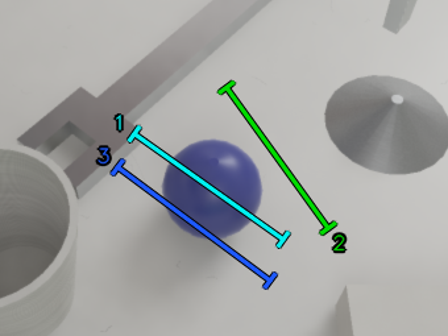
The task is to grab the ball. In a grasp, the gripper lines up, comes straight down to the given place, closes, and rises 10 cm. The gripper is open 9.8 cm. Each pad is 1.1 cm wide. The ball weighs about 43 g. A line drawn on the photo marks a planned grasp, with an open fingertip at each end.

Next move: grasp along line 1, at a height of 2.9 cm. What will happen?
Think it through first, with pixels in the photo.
Open fingertips: (134, 133) and (283, 239)
Way in: clear.
The fingers overlap it by 2.3 cm from their tips.
Width at the pads: 5.0 cm
Once gripped, the pads press on it about 10° from head-on.
Weight: about 43 g
Center of mass: (211, 189), 0.1 cm horizontally from the middle of where it's gripped
The pads can hold that.
Answer: It's held firmly, and lifts cleanly.
